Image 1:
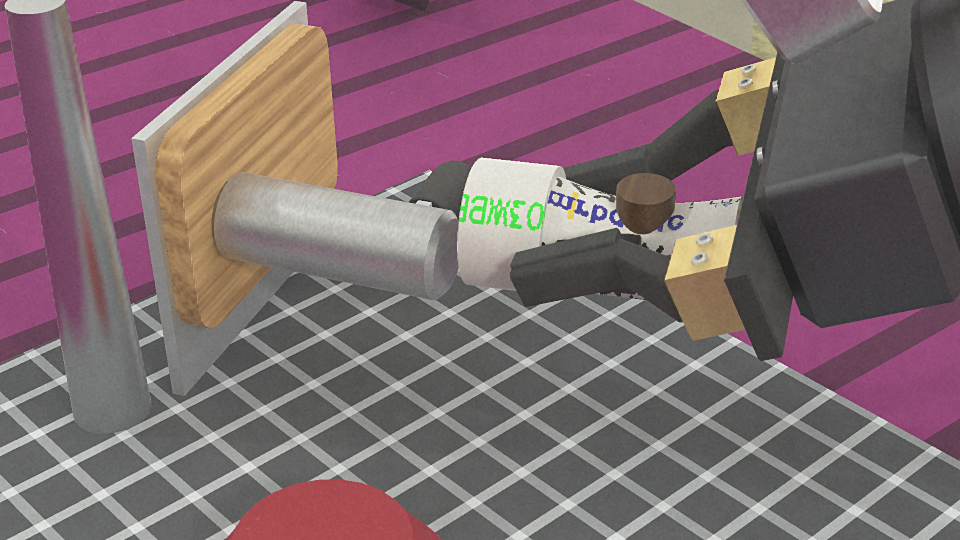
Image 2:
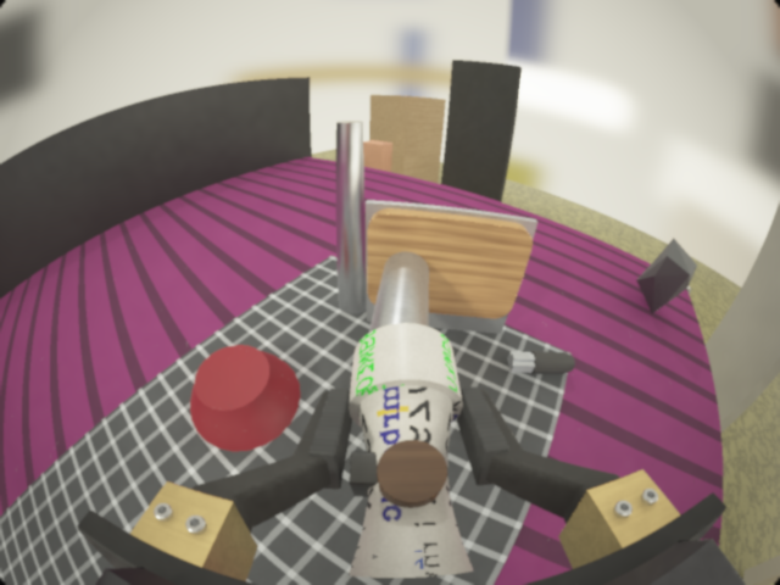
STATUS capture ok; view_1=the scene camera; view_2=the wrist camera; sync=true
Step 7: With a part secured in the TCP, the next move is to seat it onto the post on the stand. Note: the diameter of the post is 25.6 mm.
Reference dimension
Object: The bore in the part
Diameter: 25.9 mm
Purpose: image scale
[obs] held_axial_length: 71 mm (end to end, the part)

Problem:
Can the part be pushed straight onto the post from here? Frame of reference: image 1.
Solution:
No. Tilt the part's back end 3.8 deg toward the bottom of the picture and 4.9 deg toward the viewer, pivoting on its leading end. Shift the part 11 mm toward the bottom of the picture and 4 mm away from the viewer. Then push it straight on.

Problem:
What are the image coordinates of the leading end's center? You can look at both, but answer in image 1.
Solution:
(474, 221)

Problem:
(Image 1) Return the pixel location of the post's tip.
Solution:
(448, 256)

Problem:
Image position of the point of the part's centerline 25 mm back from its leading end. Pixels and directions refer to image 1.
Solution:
(563, 231)

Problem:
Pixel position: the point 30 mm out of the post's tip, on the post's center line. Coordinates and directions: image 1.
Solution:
(550, 276)

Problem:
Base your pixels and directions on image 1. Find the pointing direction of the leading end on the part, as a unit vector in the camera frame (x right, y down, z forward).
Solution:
[-0.97, -0.12, 0.23]

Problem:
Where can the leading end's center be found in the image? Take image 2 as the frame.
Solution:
(403, 358)

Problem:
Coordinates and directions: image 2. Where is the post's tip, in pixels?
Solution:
(395, 362)

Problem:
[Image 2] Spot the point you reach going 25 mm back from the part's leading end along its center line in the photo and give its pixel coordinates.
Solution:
(406, 420)

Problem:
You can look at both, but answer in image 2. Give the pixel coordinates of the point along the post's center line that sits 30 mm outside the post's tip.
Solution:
(386, 429)

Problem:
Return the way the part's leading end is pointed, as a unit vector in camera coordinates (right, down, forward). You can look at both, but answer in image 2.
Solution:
[0.00, -0.60, 0.80]

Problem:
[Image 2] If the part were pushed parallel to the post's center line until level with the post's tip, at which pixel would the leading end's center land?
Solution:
(405, 345)

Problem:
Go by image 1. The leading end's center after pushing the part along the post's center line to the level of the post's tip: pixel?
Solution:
(451, 217)
